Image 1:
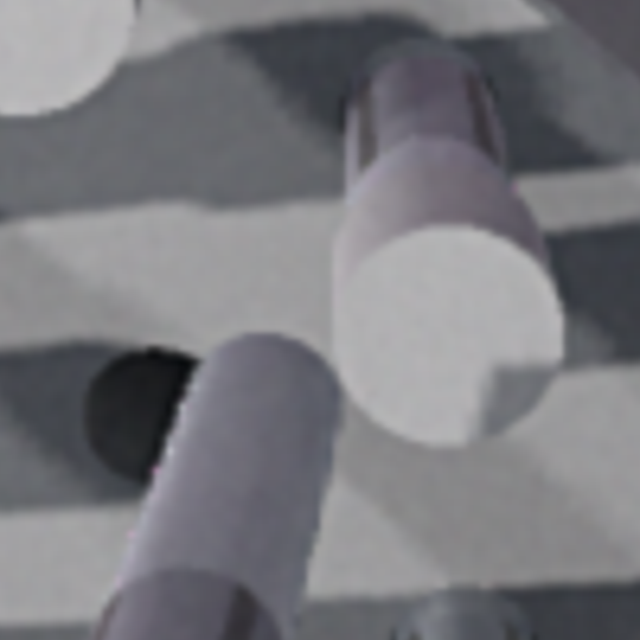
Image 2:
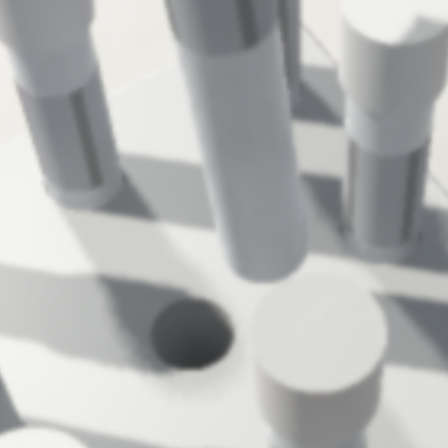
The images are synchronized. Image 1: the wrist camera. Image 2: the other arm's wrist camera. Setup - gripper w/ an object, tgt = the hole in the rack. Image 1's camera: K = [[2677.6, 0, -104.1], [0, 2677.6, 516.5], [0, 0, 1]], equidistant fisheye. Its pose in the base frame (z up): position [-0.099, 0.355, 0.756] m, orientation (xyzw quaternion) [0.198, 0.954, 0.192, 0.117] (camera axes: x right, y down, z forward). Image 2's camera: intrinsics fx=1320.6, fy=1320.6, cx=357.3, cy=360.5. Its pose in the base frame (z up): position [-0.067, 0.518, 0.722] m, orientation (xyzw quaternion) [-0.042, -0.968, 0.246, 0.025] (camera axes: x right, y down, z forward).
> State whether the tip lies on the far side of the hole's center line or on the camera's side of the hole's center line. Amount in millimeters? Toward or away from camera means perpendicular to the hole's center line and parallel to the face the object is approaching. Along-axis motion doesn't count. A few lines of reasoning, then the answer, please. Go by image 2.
Image 2: tip at (266, 252), hole at (192, 333)
Image 1: tip at (267, 401), hole at (157, 417)
Let g be the gap along the axis, d the offset away from image 2's camera, and s the offset to the right in image 2
s ≈ 11.1 mm
In image 2 it looks 9.1 mm out along the axis: 0.5 g + 0.86 d - 0.05 s = 9.1
In image 1 it looks -2.3 mm out along the axis: 0.38 g - 0.77 d - 0.51 s = -2.3
Solving: g = 14.5 mm, d = 2.8 mm
Answer: 2.8 mm to the far side
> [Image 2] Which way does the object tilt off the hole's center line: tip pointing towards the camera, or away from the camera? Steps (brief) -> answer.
If it were straight, the object would be seen about 33° from end-on
It's seen about 36° from end-on
Its tail end leans 36 - 33 = 3° away from the camera, so its tip points towards the camera
Answer: towards
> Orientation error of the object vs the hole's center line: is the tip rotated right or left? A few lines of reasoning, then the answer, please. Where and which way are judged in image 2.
Tip at (266, 252)
30 mm back along its center line: (237, 96)
If it were straight, that would be at (257, 105)
The difference has a component of 18.7 px left
At about 8.9 px/mm, that's 18.7 / 8.9 = 2.1 mm
Its tail end leans asin(2.1 / 30) = 4° that way, so its tip points right
Answer: right
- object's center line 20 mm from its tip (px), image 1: (234, 508)
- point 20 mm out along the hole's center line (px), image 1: (141, 522)
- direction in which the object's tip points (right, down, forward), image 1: [0.23, -0.39, 0.89]
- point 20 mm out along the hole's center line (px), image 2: (180, 255)
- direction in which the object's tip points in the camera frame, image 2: [0.05, 0.52, 0.85]
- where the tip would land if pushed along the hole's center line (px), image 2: (269, 308)
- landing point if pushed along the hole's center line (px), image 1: (271, 332)
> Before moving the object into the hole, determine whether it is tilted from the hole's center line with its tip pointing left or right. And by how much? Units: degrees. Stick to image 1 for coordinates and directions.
5° right
